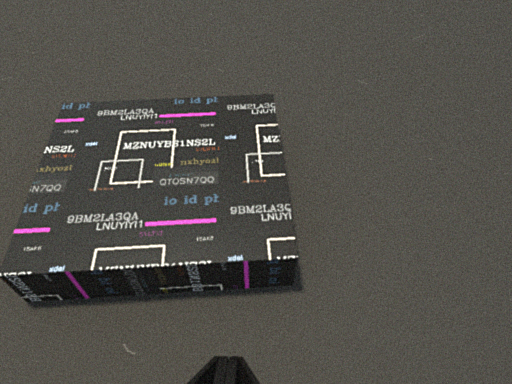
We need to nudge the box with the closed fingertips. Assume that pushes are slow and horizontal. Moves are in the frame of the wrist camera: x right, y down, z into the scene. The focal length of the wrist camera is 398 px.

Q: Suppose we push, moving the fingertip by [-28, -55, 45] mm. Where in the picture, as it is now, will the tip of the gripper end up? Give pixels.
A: [171, 207]

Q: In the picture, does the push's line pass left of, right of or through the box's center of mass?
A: Through it

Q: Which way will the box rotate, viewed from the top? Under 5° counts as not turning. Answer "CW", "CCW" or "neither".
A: neither

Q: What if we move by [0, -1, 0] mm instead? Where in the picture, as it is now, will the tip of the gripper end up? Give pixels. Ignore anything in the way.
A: [228, 378]

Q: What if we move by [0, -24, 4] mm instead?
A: [229, 303]
